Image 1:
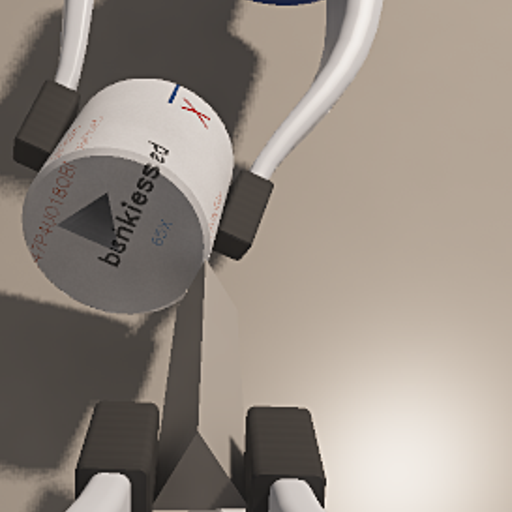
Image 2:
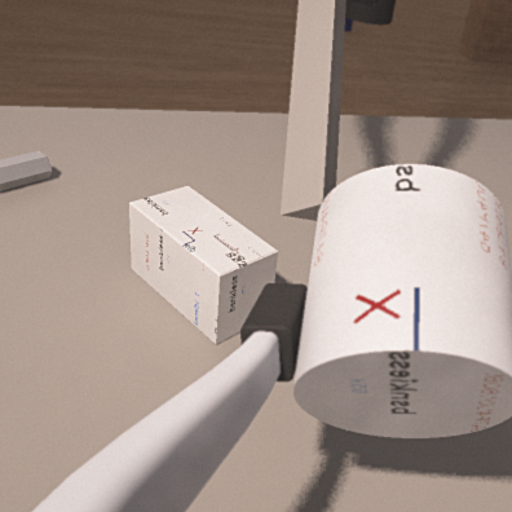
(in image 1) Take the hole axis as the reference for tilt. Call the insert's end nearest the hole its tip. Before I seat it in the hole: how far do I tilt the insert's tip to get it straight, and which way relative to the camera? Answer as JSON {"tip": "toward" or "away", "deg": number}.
{"tip": "toward", "deg": 18}

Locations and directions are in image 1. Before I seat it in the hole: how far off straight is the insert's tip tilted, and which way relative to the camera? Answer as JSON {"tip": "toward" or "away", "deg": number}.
{"tip": "away", "deg": 18}

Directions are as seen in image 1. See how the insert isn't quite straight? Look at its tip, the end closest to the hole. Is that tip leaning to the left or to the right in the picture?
Left

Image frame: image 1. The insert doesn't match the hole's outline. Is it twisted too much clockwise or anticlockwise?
anticlockwise

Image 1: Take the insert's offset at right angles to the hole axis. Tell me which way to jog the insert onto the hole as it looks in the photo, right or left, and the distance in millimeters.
Left, 32.5 millimeters

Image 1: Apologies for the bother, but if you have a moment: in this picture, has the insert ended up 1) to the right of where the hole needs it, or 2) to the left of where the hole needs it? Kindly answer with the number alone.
1

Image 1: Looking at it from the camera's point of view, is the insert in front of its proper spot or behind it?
behind
